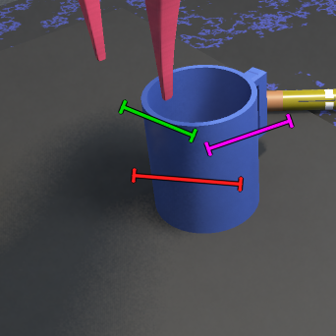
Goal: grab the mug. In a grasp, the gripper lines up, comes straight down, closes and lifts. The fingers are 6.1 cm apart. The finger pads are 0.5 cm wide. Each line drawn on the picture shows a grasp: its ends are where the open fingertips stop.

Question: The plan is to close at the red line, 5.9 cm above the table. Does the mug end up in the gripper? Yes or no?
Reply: No
